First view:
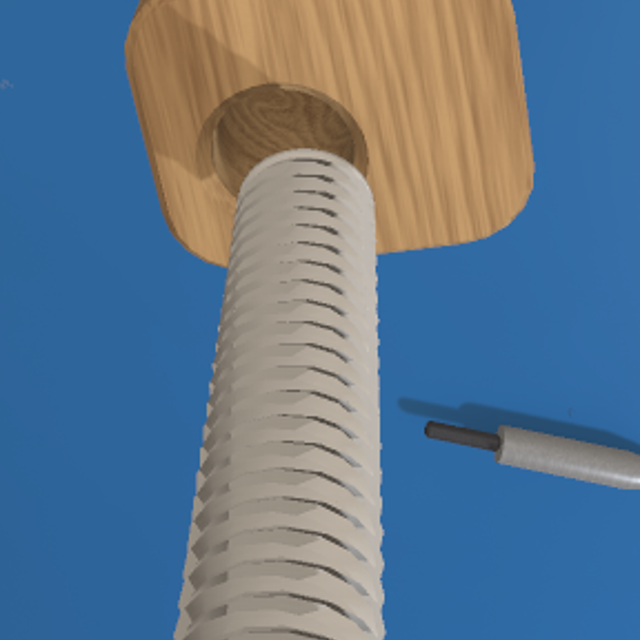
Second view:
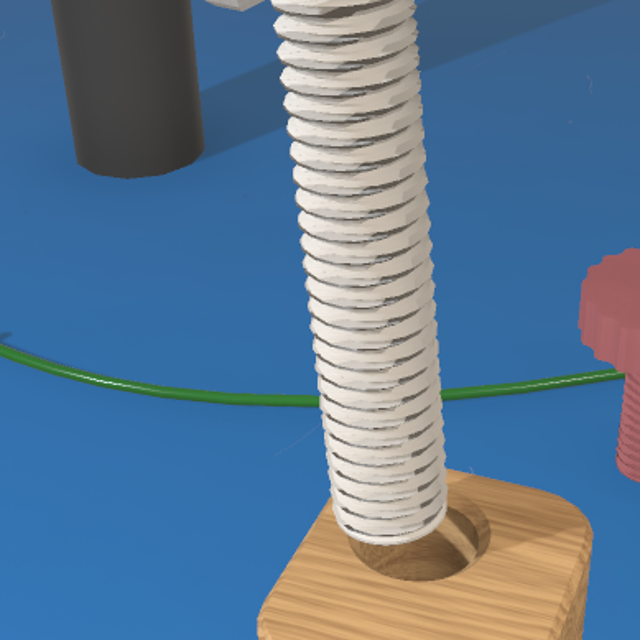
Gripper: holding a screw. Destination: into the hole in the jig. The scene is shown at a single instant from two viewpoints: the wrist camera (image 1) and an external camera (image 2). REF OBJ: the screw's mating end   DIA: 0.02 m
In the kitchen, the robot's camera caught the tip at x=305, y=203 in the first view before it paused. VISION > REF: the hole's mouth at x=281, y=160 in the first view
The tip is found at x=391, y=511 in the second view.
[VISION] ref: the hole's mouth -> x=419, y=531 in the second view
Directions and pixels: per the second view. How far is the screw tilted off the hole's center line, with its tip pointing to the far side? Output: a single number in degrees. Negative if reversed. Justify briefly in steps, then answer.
If it were straight, the screw would be seen about 49° from end-on
It's seen about 51° from end-on
Its back end leans 51 - 49 = 2° to the far side, so its tip points to the near side
Final answer: -2
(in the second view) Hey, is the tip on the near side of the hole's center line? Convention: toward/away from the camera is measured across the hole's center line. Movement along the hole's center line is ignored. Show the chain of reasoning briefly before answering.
The second view: tip at x=391, y=511, hole at x=419, y=531
The first view: tip at x=305, y=203, hole at x=281, y=160
Let g be the gap along the axis, d the offset away from the second view's camera, and s the offset to the right in the second view
s ≈ -4.8 mm
In the second view it looks 3.4 mm out along the axis: 0.75 g + 0.67 d + 0.01 s = 3.4
In the first view it looks 4.0 mm across the axis (right is positive): -0.81 d - 0.59 s = 4.0
Solving: g = 5.9 mm, d = -1.4 mm
Final answer: yes
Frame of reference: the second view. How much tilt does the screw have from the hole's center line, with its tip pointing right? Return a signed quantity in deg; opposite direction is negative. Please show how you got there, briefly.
Tip at x=391, y=511
50 mm back along its center line: x=367, y=251
If it were straight, that would be at x=387, y=256
The difference has a component of 20.9 px left
At about 6.68 px/mm, that's 20.9 / 6.68 = 3.1 mm
Its back end leans asin(3.1 / 50) = 4° that way, so its tip points right
Final answer: 4
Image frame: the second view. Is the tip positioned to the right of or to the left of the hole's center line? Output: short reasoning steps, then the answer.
Tip at x=391, y=511, hole at x=419, y=531
Gap along the axis ≈ 5.9 mm
Pushed straight in, it lands at x=391, y=537
Its miss has a component of 27.6 px left
Scale that way ≈ 5.73 px/mm
Offset = 27.6 / 5.73 = 4.8 mm
Final answer: left
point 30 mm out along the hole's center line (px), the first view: x=268, y=283
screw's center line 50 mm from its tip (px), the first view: x=289, y=481
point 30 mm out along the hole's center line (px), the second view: x=419, y=391
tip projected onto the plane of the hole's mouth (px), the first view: x=307, y=181
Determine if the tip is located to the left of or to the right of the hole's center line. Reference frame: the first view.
right
